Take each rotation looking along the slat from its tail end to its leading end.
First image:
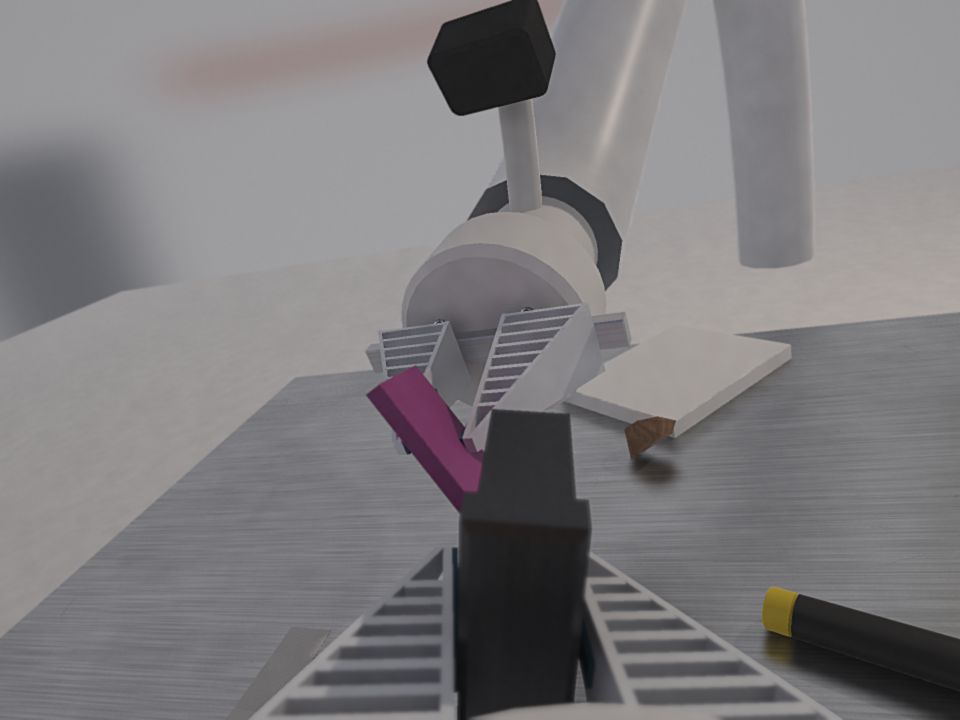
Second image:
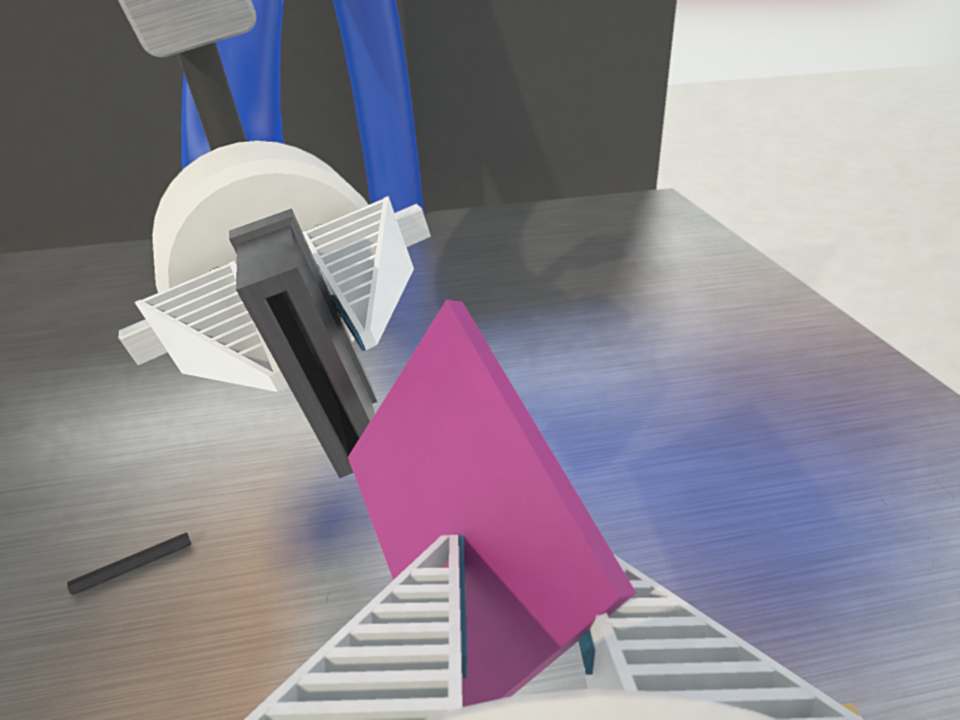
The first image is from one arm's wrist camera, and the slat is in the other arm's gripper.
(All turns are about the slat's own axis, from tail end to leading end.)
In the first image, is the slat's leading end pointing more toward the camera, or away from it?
Toward

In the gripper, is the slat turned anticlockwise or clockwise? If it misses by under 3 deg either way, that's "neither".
Clockwise
